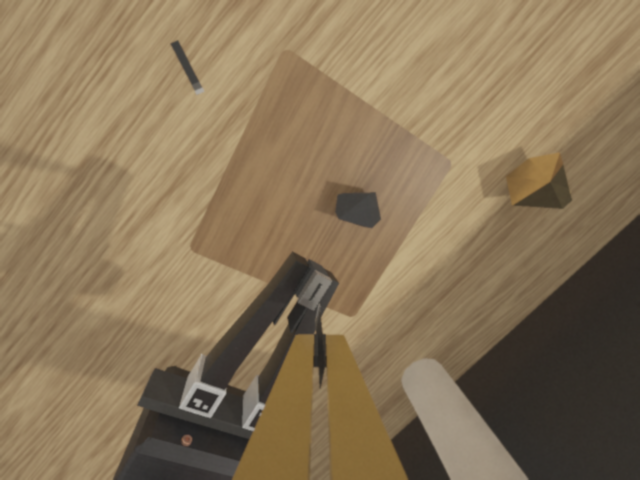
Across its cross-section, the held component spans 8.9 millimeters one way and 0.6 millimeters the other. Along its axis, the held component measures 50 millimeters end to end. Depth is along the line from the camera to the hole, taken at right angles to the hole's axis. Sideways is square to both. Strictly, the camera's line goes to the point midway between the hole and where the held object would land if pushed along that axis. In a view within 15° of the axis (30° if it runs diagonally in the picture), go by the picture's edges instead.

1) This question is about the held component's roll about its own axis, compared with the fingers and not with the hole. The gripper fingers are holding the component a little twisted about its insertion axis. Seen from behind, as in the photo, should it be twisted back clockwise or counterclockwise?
Counterclockwise
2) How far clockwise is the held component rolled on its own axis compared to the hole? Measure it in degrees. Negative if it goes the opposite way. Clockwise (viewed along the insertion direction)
-21
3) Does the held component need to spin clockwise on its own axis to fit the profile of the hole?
yes
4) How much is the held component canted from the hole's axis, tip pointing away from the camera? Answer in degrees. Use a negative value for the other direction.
9
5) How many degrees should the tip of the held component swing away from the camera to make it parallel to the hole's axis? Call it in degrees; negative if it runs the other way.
-9
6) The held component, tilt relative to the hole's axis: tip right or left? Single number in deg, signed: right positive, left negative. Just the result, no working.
7
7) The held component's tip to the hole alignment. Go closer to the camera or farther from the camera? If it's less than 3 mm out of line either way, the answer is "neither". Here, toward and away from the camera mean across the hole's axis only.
closer
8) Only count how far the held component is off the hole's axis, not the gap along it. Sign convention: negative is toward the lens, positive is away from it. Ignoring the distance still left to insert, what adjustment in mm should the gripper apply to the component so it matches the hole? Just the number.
-8
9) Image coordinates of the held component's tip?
[317, 312]
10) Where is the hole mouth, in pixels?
[315, 292]
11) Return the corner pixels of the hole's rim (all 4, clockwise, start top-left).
[319, 283], [322, 284], [311, 301], [308, 300]
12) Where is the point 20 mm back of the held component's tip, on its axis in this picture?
[319, 331]
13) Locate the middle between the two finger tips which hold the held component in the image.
[320, 338]
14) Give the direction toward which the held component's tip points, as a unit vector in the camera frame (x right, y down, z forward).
[-0.04, -0.17, 0.98]
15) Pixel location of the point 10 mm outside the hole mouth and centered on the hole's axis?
[319, 302]
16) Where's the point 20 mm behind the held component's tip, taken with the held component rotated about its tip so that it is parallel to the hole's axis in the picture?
[327, 335]
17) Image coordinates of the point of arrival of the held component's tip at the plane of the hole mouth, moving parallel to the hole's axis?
[316, 309]
